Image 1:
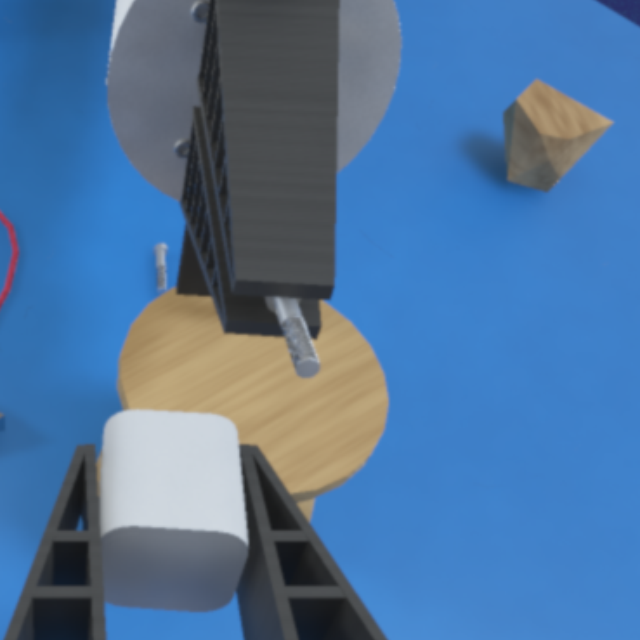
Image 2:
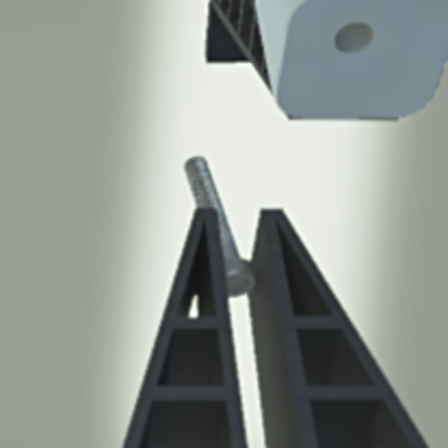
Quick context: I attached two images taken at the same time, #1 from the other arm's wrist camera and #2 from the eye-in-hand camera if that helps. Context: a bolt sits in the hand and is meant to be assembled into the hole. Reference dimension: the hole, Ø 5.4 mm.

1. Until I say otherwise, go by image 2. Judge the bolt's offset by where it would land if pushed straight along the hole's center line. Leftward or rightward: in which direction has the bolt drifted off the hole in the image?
Leftward
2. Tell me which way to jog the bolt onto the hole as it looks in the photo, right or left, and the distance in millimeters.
Right, 26.2 millimeters
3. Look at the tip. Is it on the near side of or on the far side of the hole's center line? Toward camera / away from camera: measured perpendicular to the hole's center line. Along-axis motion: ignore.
Far side
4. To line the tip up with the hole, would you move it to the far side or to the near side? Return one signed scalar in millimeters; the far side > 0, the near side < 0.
-17.6
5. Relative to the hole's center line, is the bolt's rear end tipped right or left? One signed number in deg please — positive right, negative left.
9.0
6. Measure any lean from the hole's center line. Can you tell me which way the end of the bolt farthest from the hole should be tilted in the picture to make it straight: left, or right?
Left
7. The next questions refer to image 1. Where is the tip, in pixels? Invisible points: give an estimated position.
(308, 368)
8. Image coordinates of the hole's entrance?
(147, 447)
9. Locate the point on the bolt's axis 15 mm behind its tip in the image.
(291, 321)
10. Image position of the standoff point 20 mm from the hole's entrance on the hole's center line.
(147, 372)
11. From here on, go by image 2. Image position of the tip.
(195, 163)
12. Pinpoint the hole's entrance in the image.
(353, 38)
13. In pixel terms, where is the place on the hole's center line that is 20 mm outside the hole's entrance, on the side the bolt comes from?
(382, 134)
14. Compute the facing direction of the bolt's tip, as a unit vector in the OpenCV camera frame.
[-0.15, -0.72, 0.68]
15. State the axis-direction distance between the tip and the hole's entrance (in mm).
0.4 mm
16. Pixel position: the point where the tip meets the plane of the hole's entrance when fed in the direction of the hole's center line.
(194, 162)
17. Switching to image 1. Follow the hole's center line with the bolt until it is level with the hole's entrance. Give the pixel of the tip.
(308, 370)
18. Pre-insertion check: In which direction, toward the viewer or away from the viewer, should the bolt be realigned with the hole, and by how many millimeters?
Away from the viewer, 14.9 mm
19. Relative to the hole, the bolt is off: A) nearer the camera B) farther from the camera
A
